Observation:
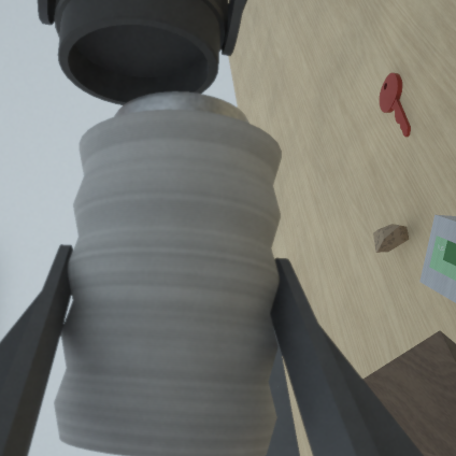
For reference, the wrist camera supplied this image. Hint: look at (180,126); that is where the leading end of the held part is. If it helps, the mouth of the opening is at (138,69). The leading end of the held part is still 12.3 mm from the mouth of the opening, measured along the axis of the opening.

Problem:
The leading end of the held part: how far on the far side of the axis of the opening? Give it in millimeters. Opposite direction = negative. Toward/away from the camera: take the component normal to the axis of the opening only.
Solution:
0.4

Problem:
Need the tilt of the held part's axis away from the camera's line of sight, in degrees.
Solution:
64

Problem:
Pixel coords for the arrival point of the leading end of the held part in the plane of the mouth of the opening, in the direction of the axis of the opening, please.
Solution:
(183,73)

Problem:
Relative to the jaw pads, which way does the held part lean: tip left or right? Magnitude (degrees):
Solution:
0°

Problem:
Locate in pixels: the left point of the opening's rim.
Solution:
(68,65)

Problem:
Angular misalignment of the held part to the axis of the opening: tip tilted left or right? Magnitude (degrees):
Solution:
0°

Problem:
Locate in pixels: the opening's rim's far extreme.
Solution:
(138,104)
